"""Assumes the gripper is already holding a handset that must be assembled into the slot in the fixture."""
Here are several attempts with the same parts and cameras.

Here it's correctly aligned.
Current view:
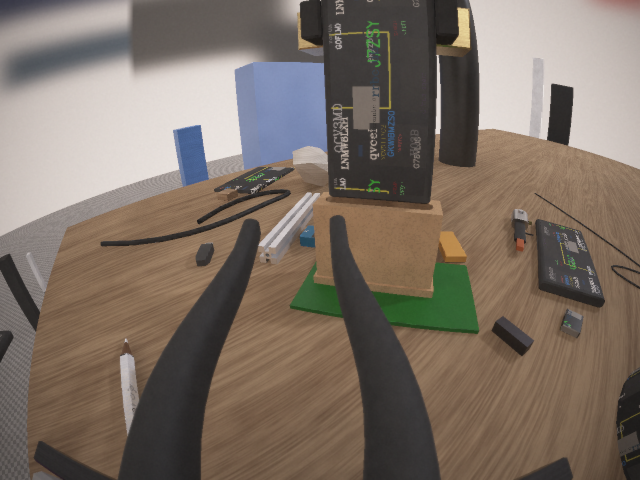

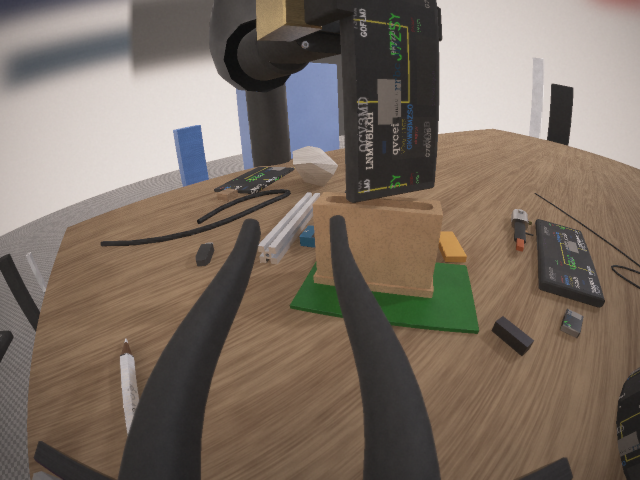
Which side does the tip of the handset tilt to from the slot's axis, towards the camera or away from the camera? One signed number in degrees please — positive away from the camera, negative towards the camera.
1
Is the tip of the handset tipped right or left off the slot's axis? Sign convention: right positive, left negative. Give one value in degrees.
0
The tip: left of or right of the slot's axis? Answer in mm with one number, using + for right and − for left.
8.6
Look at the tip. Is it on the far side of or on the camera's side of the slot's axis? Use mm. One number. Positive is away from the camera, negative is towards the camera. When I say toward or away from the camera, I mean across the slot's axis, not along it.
-0.1
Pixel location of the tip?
(393, 193)
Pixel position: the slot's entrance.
(378, 201)
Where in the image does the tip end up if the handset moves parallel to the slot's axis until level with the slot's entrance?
(393, 202)

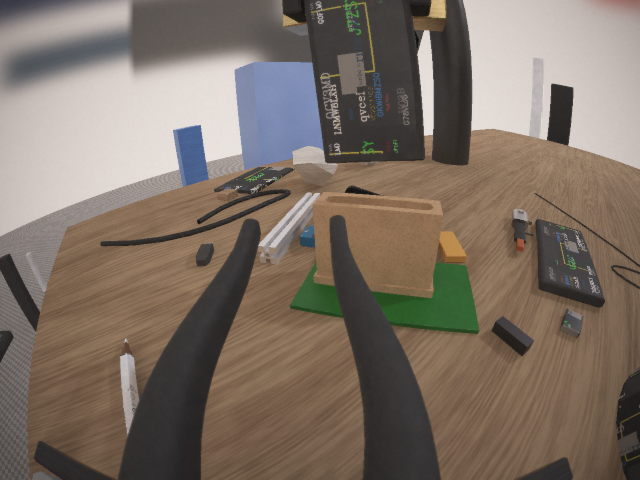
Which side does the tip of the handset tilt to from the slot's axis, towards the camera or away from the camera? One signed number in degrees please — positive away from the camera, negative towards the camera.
-1
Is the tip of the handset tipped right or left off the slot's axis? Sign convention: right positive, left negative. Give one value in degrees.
5
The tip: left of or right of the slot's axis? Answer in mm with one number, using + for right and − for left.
-3.2
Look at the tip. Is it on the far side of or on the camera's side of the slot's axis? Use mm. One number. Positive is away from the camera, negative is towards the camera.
9.1
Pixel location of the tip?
(374, 160)
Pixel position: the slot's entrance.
(378, 201)
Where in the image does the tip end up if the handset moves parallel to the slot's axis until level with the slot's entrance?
(373, 196)

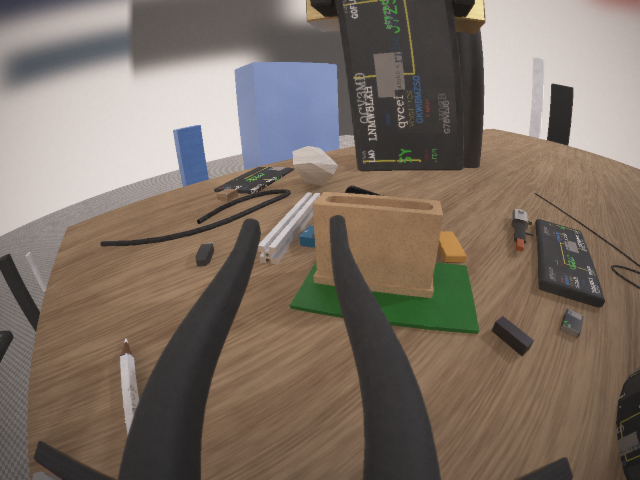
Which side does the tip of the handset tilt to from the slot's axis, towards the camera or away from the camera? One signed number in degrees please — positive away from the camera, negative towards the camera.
2
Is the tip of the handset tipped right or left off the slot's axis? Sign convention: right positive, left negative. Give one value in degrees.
5
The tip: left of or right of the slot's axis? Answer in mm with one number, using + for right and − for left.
17.2
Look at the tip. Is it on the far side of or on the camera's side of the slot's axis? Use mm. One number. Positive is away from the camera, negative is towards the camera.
-0.5
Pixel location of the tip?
(410, 168)
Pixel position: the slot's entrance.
(378, 201)
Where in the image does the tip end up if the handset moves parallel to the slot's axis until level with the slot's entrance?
(407, 204)

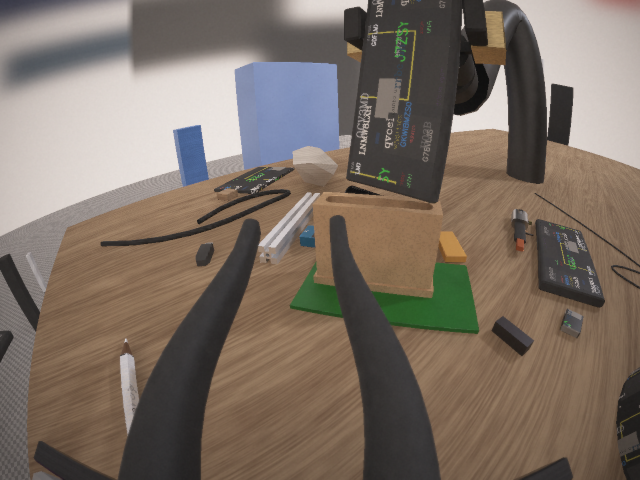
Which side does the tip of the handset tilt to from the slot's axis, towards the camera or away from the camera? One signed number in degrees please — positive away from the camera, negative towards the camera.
-9
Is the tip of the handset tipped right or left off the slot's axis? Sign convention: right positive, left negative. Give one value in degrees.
-7
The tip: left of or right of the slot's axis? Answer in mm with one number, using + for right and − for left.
5.6
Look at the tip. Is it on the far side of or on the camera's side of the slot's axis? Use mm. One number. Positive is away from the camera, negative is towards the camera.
-0.3
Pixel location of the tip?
(388, 190)
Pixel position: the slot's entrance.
(378, 201)
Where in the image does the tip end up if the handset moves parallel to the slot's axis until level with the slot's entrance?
(388, 202)

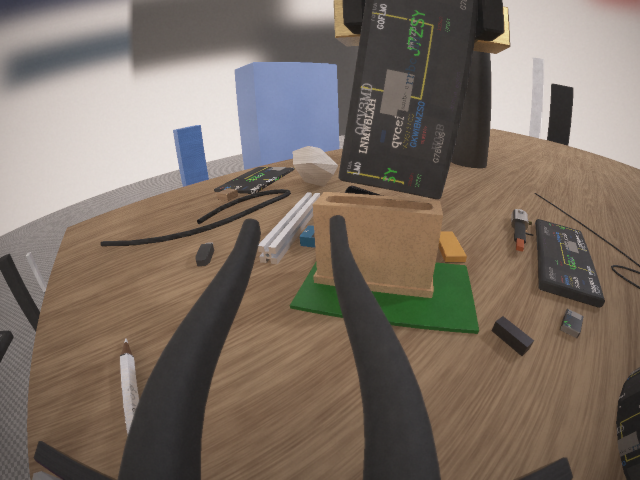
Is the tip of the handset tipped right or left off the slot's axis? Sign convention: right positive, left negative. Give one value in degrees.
-10
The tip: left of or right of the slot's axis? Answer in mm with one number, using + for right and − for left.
6.4
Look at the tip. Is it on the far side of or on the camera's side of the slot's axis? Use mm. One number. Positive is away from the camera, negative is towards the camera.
-3.5
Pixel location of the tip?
(390, 188)
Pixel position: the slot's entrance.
(378, 201)
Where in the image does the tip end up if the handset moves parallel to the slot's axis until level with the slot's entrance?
(389, 204)

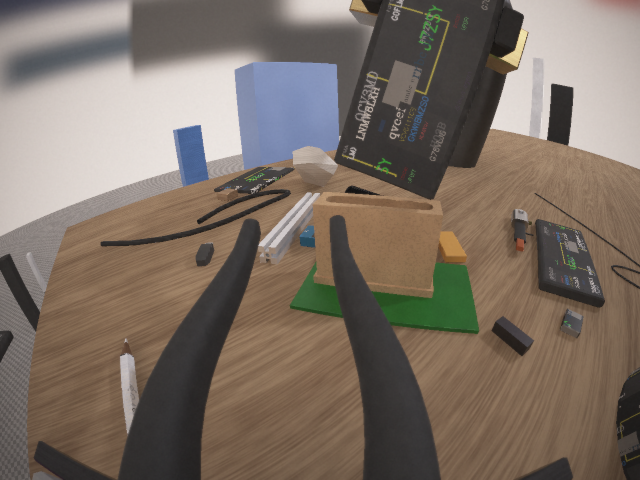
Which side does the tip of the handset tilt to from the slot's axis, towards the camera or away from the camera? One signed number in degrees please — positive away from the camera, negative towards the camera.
1
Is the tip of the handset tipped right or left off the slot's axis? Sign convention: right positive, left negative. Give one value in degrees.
-18
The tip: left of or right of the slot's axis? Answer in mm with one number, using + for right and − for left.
2.4
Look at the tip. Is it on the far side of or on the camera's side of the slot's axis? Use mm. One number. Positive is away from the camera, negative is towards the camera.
-3.5
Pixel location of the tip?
(383, 179)
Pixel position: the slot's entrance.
(378, 201)
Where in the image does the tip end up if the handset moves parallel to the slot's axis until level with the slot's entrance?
(382, 204)
